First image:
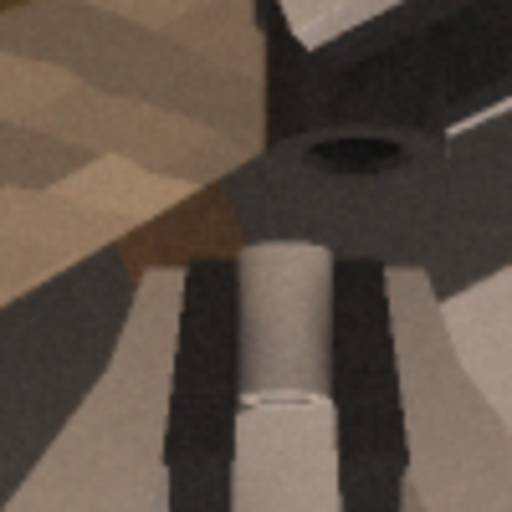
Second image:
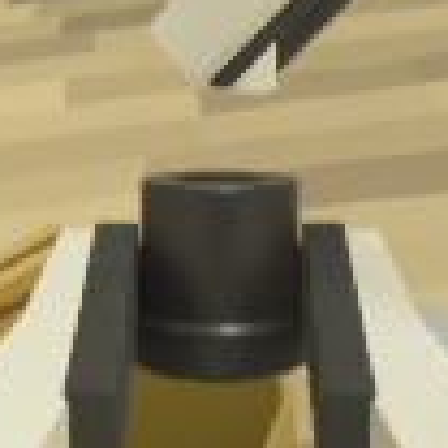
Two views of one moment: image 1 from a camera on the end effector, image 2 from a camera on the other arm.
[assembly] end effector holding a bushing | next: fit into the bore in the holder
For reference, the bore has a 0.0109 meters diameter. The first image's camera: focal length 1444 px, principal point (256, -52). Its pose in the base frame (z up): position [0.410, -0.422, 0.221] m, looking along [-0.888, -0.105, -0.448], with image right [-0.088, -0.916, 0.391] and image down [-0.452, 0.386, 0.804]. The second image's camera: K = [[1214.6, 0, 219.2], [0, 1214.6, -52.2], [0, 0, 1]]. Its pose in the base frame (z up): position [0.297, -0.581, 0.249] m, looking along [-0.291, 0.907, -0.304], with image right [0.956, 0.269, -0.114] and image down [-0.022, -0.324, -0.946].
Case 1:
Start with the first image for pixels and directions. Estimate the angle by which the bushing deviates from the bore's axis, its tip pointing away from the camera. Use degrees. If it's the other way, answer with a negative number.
-1
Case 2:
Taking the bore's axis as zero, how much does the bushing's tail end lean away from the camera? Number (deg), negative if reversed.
+1
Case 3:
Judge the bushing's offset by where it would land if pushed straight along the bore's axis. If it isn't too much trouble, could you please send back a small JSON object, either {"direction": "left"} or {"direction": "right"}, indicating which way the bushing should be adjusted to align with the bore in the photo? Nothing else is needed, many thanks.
{"direction": "right"}
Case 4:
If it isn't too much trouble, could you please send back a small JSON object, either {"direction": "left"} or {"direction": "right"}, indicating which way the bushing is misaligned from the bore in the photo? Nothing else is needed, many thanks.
{"direction": "left"}
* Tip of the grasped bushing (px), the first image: (285, 254)
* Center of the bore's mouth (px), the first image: (356, 156)
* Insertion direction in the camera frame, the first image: [0.01, -0.89, 0.45]
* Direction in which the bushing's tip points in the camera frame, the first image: [0.01, -0.90, 0.44]
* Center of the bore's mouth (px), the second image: (219, 178)
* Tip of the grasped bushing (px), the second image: (238, 91)
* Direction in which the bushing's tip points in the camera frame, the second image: [0.01, 1.00, -0.09]
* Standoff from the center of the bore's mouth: 11 mm
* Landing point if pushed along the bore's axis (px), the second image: (238, 172)
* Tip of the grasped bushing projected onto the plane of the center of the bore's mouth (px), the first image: (285, 157)
